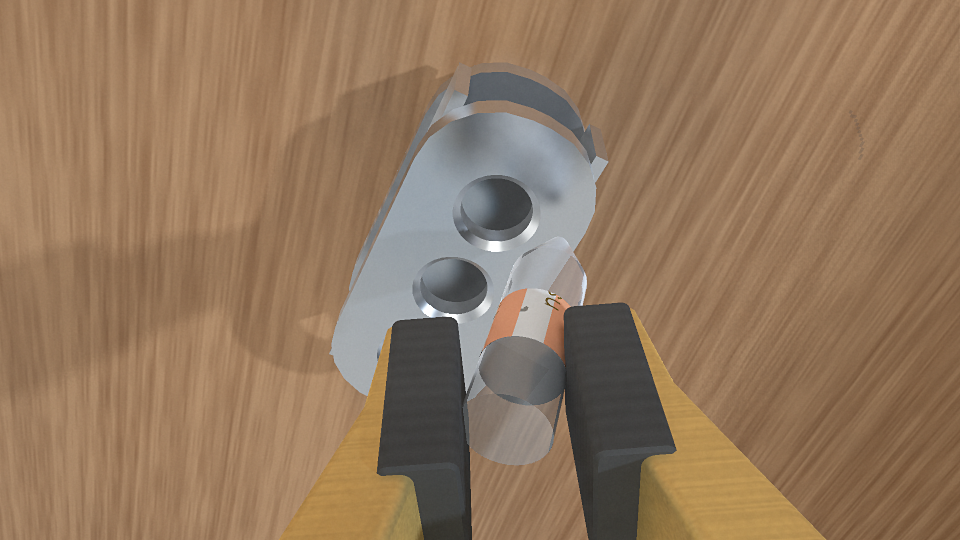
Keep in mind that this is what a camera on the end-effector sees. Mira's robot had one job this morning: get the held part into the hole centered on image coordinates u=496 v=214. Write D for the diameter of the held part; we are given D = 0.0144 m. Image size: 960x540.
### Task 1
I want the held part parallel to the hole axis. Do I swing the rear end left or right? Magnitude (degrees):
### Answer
12° right

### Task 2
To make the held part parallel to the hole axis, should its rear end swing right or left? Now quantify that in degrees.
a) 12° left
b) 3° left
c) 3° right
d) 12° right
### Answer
d

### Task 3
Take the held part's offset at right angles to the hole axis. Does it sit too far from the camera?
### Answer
Yes.

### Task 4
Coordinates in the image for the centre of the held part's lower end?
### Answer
(559, 244)

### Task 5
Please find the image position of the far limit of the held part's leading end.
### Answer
(559, 251)

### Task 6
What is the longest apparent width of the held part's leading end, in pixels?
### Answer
18

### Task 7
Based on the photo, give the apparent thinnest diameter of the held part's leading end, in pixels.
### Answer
15

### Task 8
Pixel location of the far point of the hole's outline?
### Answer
(498, 245)

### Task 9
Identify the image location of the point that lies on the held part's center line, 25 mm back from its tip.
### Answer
(537, 318)

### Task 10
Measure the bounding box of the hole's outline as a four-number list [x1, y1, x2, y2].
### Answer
[460, 181, 532, 245]

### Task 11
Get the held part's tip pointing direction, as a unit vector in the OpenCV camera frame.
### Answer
[0.23, -0.54, 0.81]

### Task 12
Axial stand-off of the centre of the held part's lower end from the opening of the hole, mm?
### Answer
9.9 mm

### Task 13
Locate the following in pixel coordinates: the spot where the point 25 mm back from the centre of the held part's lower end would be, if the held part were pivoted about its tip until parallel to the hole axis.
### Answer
(566, 319)

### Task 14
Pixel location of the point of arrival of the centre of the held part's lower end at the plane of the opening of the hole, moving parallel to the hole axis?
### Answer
(556, 219)

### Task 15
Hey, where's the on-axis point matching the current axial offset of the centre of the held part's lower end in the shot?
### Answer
(495, 238)
